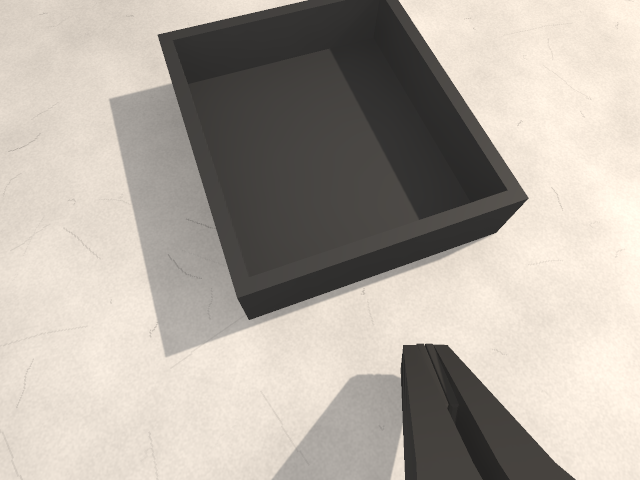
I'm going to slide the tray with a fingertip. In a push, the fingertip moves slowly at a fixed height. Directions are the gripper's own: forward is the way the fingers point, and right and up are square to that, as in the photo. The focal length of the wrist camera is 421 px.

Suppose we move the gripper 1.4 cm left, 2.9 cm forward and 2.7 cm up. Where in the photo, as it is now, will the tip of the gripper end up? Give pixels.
[360, 213]

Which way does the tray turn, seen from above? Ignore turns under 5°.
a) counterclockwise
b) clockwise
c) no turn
c

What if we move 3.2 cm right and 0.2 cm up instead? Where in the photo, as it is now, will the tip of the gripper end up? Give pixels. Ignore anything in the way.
[549, 347]

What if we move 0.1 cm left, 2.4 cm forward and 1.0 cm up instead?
[404, 272]

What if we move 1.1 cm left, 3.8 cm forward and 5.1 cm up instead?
[368, 123]
